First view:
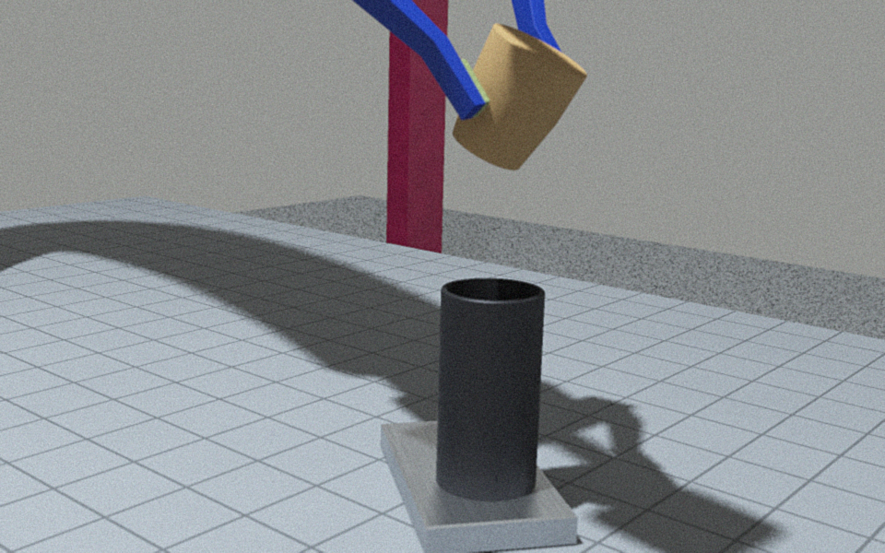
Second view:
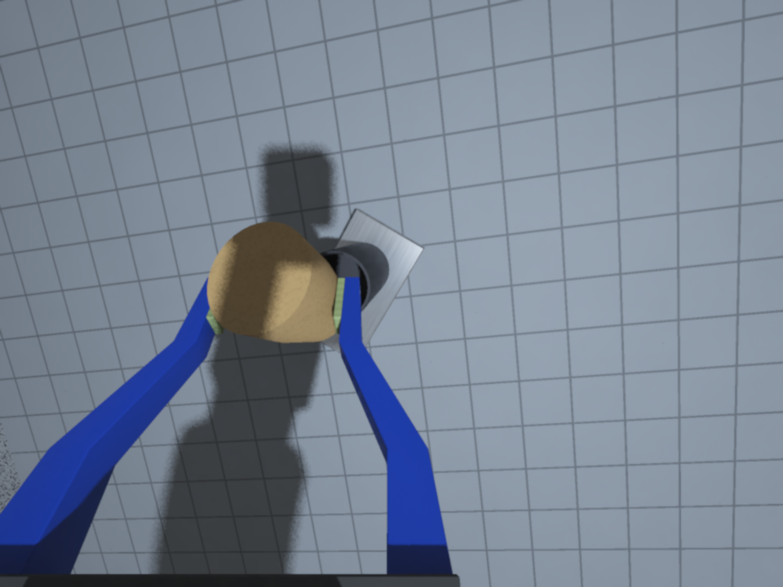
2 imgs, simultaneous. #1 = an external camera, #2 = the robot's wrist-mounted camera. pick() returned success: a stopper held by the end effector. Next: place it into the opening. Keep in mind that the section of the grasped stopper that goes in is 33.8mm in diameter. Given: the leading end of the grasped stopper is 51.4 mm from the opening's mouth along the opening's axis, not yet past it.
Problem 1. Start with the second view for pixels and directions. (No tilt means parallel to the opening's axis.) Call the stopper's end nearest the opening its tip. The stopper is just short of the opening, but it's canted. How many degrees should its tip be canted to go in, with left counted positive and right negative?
+10°
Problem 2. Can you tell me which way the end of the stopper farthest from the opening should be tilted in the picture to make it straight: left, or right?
Right
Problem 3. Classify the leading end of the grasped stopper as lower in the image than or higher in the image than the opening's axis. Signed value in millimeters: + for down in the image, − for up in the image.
-0.4
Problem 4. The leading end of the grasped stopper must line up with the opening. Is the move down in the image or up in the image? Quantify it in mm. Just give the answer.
Down, 0.4 mm
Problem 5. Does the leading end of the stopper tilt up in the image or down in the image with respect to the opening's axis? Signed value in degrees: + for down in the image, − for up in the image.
+26
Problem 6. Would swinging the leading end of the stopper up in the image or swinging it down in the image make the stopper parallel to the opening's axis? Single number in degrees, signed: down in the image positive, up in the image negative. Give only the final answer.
-26
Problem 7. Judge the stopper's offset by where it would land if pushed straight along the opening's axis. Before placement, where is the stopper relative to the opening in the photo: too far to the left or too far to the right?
It's too far to the right.
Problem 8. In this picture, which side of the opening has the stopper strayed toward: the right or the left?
It has strayed toward the right.
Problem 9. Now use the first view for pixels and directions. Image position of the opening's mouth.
(493, 289)
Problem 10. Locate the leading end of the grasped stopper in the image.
(486, 149)
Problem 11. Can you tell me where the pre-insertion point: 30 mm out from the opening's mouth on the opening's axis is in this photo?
(496, 208)
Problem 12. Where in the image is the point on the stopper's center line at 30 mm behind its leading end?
(527, 74)
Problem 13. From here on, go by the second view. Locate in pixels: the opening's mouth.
(335, 286)
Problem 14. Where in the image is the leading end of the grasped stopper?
(316, 307)
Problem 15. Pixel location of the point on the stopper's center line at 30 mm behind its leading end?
(274, 285)
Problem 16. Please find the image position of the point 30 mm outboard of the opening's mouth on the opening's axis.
(317, 297)
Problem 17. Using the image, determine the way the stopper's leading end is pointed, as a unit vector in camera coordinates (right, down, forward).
[0.29, 0.27, 0.92]
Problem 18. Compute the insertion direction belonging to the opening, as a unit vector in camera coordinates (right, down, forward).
[0.13, -0.18, 0.97]
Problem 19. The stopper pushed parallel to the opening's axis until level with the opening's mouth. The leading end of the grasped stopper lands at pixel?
(347, 286)
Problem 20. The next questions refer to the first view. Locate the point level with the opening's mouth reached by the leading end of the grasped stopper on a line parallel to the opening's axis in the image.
(481, 291)
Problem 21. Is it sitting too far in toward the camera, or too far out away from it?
Too far in toward the camera
